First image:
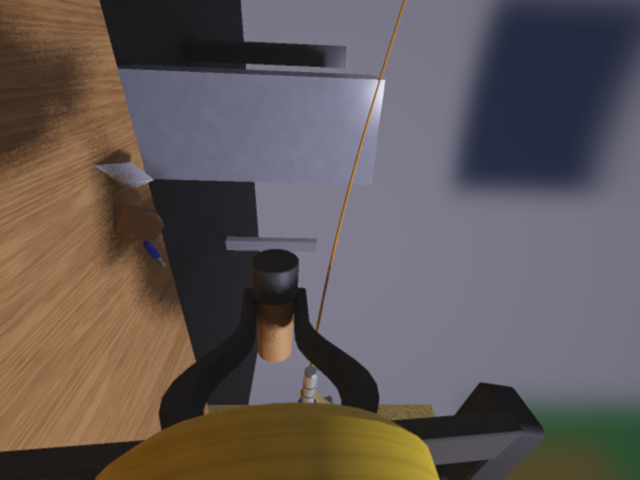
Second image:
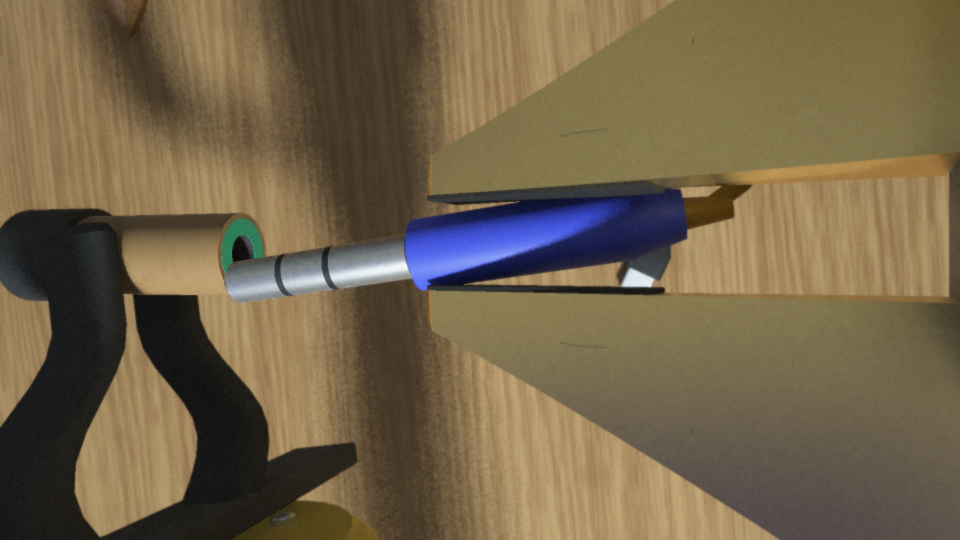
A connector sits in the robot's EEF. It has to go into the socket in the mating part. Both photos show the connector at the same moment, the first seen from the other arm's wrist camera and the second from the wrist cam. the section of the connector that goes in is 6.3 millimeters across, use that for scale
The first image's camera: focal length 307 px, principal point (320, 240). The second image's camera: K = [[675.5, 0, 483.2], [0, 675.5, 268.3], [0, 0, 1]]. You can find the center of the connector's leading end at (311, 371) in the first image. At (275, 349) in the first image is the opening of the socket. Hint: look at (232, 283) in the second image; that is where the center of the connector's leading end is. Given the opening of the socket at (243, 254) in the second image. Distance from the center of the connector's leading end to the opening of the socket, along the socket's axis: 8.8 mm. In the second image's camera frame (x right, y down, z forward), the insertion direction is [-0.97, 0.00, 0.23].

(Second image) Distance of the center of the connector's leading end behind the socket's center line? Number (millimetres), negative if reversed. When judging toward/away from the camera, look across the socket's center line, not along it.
-16.3
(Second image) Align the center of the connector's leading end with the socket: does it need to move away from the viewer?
Yes
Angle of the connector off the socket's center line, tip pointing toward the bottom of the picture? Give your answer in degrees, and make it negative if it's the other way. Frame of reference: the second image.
8
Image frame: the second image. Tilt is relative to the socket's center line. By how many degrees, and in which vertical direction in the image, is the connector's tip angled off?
8° down
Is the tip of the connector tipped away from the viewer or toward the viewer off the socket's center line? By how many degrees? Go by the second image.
0 degrees
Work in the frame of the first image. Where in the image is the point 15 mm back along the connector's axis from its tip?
(309, 389)
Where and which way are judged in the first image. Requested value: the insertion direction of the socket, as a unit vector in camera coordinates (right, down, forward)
[0.07, -0.89, -0.45]
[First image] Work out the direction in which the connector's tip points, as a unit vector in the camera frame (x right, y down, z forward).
[0.09, -0.82, -0.57]
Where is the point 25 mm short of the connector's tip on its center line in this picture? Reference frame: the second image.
(385, 259)
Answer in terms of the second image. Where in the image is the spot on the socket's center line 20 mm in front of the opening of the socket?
(346, 253)
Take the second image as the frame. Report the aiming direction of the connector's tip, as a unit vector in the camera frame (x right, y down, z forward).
[-0.96, 0.14, 0.23]
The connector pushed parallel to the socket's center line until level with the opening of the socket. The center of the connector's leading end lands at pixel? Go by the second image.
(182, 282)
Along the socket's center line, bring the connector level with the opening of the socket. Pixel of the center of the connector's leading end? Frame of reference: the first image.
(312, 356)
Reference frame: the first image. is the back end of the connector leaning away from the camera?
yes
